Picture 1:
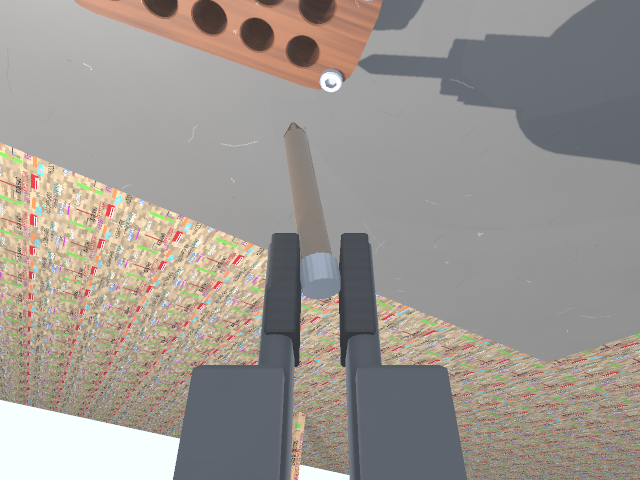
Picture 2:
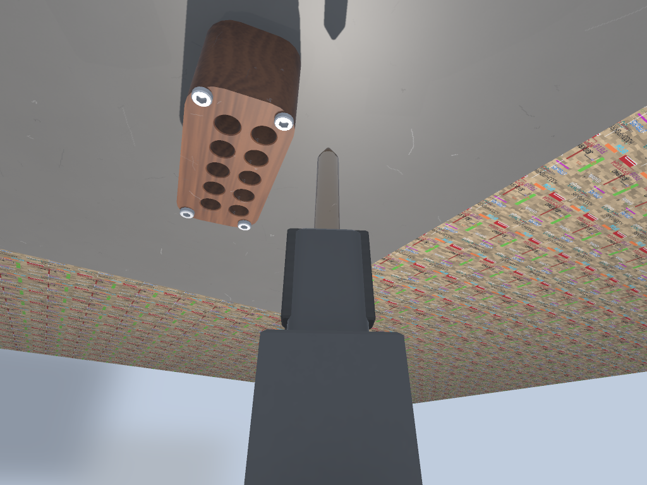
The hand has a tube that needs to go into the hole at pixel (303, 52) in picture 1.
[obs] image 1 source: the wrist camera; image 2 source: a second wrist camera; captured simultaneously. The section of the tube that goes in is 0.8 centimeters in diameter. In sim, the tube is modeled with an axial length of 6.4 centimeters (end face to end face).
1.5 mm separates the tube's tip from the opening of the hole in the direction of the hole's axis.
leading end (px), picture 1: (293, 124)
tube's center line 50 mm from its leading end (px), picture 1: (314, 242)
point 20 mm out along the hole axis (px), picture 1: (293, 92)
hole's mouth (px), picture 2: (263, 135)
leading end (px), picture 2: (328, 149)
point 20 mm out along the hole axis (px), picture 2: (257, 177)
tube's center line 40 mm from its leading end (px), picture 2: (327, 219)
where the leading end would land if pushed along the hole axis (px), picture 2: (328, 147)
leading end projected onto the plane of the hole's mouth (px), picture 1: (293, 121)
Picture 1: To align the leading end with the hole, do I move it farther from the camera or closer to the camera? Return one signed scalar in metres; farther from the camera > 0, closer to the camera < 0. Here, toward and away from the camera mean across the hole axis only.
-0.025
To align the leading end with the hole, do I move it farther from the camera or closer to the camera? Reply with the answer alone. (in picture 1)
closer
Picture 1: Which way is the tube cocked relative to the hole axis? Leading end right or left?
left
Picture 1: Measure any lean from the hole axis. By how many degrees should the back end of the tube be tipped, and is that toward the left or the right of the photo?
14°, toward the left.
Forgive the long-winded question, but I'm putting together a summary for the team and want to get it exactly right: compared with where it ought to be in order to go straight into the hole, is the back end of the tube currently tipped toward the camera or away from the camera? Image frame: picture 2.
Toward
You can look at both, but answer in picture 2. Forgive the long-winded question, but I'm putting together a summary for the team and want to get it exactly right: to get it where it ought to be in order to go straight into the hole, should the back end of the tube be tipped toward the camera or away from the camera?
Away
